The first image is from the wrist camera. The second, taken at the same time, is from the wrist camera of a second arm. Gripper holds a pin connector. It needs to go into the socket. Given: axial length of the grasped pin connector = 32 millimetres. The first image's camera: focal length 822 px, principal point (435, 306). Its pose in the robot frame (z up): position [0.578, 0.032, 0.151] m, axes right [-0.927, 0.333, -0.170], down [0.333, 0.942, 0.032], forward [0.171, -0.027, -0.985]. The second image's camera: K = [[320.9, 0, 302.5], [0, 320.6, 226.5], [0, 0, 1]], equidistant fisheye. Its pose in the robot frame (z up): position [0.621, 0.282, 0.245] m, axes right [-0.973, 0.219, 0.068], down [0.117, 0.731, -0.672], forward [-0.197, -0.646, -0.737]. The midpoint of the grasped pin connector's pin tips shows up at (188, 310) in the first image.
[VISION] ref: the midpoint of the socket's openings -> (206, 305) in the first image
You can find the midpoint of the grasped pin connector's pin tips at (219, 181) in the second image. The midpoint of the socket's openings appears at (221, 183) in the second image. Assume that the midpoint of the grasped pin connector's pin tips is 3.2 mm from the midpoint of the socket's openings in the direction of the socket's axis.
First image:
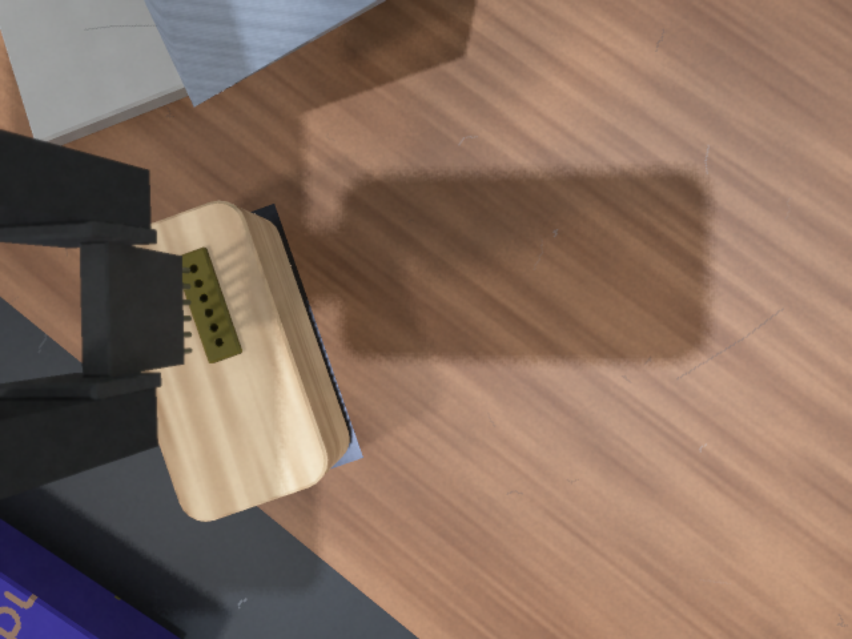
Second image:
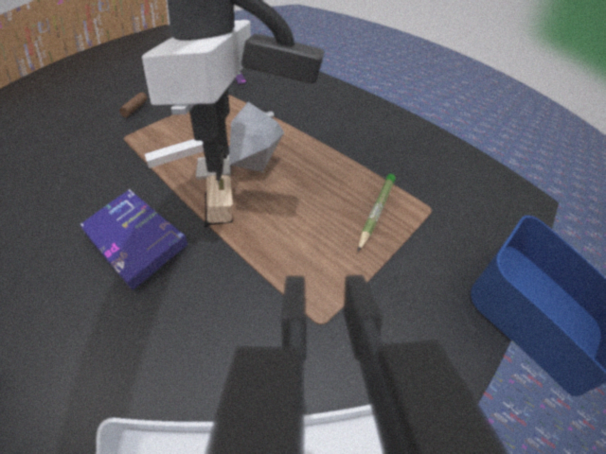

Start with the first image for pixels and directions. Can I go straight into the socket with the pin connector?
Not yet. Twist the pin connector 18° anticlockwise, as seen from its back end. Move the pin connector 0.9 mm toward the top of the picture and 1.8 mm nearer to the camera. Then push it straight in.
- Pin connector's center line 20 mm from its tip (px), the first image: (135, 309)
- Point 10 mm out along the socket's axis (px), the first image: (184, 304)
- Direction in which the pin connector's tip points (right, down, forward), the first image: [0.05, 0.01, 1.00]
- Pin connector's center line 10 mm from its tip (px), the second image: (219, 174)
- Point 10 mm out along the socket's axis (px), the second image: (221, 176)
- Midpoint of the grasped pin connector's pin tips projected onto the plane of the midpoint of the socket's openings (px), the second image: (219, 183)
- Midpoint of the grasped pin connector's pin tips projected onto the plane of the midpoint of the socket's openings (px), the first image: (195, 310)

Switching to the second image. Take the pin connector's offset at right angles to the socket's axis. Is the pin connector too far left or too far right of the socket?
left

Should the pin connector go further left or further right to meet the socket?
right
